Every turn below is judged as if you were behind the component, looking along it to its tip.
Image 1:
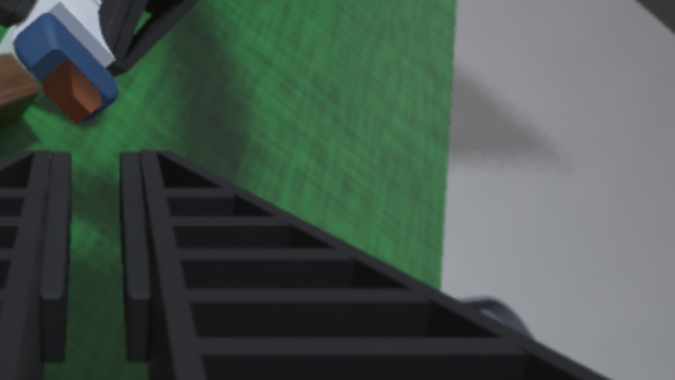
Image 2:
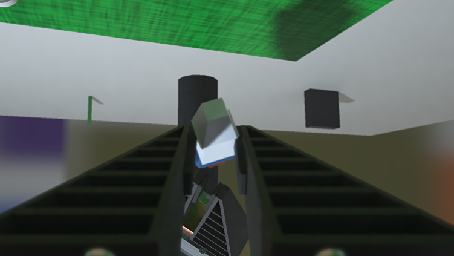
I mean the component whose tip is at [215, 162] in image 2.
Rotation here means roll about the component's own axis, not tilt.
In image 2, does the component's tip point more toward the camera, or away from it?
away
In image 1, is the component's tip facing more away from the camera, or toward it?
toward
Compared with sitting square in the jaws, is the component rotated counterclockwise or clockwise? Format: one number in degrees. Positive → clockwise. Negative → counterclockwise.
-18
